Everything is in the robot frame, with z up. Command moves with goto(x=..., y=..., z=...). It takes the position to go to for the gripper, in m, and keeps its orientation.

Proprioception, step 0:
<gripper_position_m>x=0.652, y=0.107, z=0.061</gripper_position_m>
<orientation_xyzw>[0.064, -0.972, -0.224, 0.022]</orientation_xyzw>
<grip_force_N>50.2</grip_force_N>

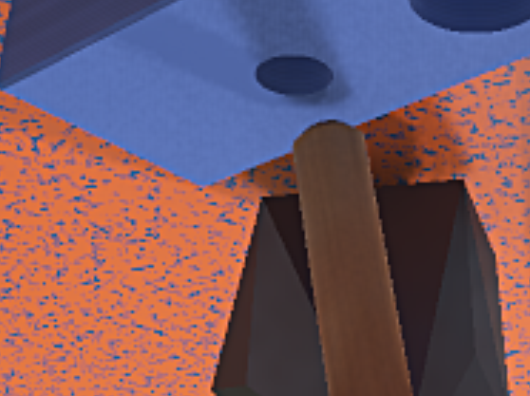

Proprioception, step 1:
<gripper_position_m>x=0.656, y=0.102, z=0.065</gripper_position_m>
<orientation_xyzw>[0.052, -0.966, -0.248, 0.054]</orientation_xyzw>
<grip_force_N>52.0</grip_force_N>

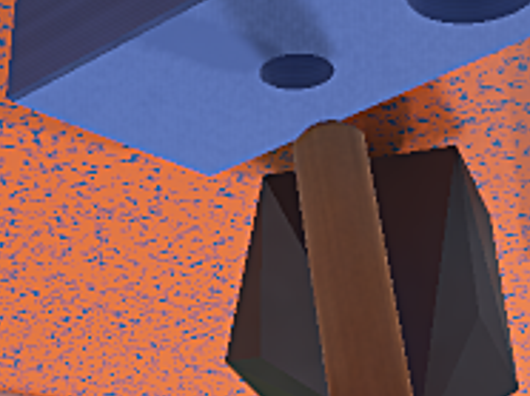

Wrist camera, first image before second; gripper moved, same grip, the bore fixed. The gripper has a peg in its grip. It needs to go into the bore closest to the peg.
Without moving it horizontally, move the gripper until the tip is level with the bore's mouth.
goto(x=0.656, y=0.102, z=0.059)
